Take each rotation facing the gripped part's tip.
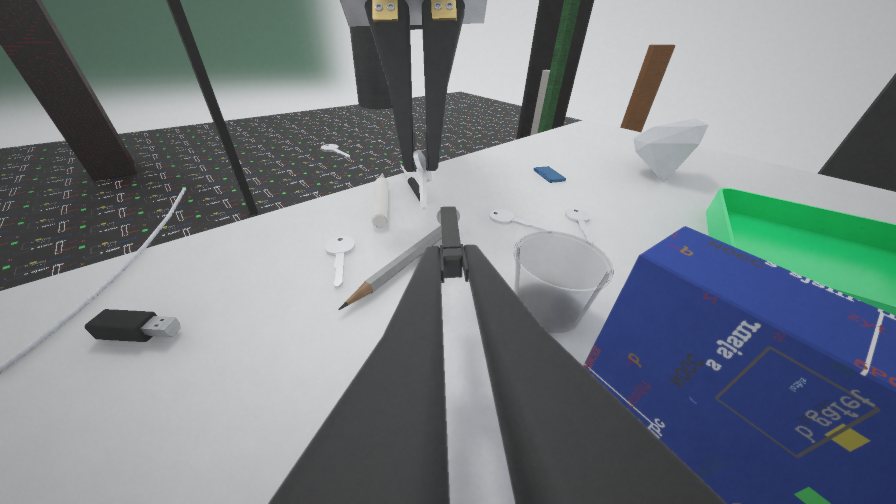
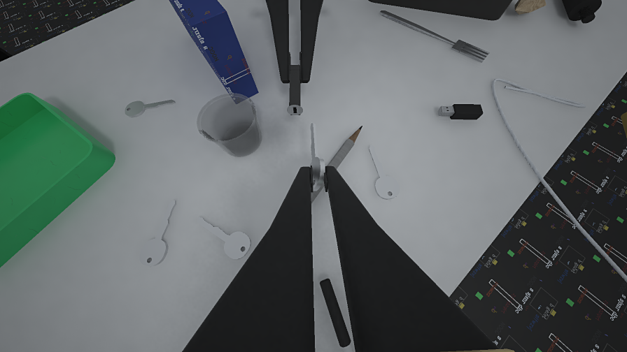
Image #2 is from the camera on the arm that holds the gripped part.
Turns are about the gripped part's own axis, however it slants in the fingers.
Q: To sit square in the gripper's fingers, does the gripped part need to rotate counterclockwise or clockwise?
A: Clockwise

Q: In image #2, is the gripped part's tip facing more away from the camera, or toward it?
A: Away

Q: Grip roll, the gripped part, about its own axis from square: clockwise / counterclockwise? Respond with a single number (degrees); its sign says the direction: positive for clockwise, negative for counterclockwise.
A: -23
